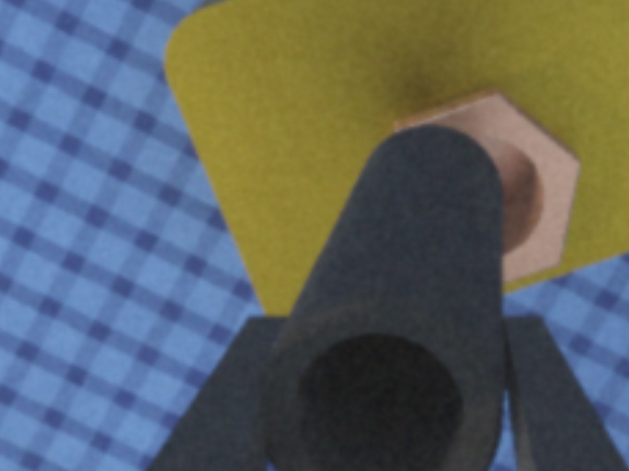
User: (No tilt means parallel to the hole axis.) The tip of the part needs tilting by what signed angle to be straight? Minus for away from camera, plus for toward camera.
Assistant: +4°
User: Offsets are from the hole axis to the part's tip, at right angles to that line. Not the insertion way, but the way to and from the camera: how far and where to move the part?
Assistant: 9.9 mm farther from the camera
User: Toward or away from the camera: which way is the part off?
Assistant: Toward the camera
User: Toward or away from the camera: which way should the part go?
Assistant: Away from the camera
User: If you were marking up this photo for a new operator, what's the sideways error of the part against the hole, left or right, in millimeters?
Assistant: Left, 9.0 mm
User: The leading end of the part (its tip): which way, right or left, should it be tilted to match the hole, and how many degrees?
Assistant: Left, 4°
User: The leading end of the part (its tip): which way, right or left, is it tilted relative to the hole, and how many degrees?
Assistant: Right, 4°
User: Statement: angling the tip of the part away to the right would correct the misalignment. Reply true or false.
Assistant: false
